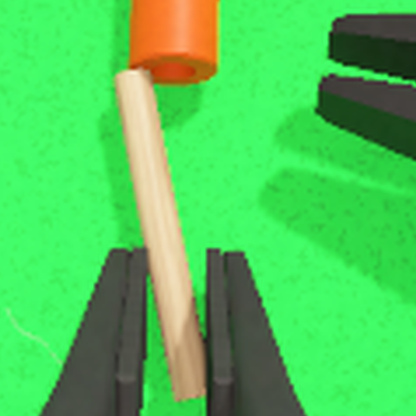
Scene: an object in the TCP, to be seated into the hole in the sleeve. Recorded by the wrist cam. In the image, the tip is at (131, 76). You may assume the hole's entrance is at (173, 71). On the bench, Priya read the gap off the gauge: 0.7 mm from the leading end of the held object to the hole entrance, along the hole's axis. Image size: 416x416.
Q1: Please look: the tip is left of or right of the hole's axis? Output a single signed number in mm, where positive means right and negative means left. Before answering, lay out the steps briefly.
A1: Tip at (131, 76), hole at (173, 71)
Gap along the axis ≈ 0.7 mm
Pushed straight in, it lands at (132, 71)
Its miss has a component of 41.3 px left
Scale that way ≈ 7.55 px/mm
Offset = 41.3 / 7.55 = 5.5 mm
=> -5.5

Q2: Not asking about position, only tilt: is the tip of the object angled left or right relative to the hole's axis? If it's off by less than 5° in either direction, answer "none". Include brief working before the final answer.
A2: Tip at (131, 76)
30 mm back along its center line: (174, 298)
If it were straight, that would be at (124, 302)
The difference has a component of 49.6 px right
At about 7.98 px/mm, that's 49.6 / 7.98 = 6.2 mm
Its tail end leans asin(6.2 / 30) = 12° that way, so its tip points left
=> Left

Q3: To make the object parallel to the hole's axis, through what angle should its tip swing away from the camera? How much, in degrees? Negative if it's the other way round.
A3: +1
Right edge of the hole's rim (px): (196, 72)
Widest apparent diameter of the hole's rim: 46 px
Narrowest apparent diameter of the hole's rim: 16 px
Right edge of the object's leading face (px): (150, 72)
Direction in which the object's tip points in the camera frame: [-0.19, -0.95, 0.25]
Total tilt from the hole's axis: 12°
